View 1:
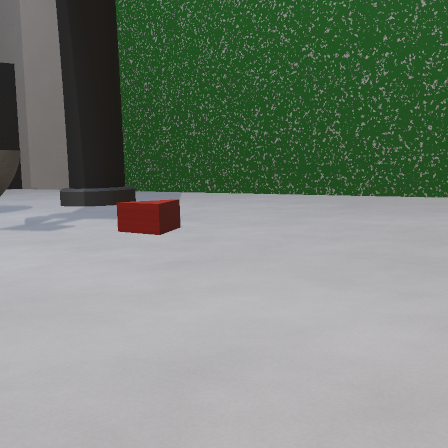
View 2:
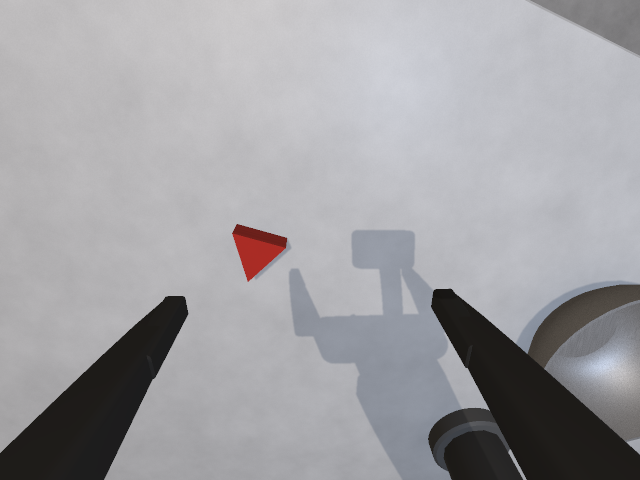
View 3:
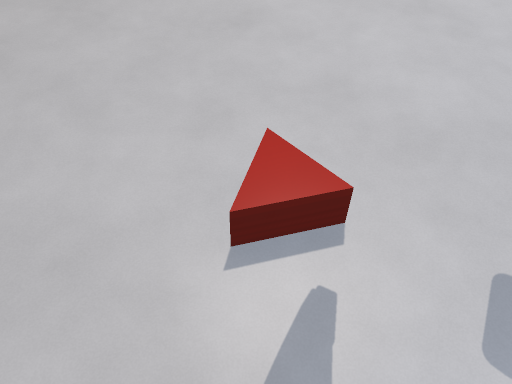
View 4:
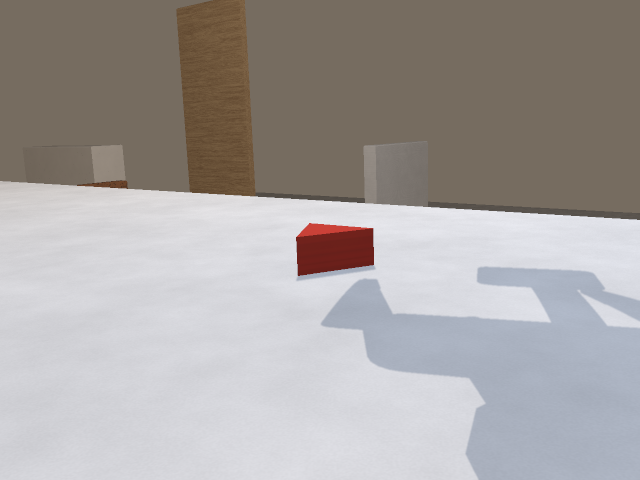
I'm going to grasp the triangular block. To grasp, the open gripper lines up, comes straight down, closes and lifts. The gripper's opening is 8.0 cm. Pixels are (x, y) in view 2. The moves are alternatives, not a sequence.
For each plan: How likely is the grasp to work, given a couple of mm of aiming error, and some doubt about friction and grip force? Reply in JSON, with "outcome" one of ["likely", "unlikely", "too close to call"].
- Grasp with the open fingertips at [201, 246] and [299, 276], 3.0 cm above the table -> {"outcome": "unlikely"}
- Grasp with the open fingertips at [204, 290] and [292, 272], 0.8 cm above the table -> {"outcome": "unlikely"}
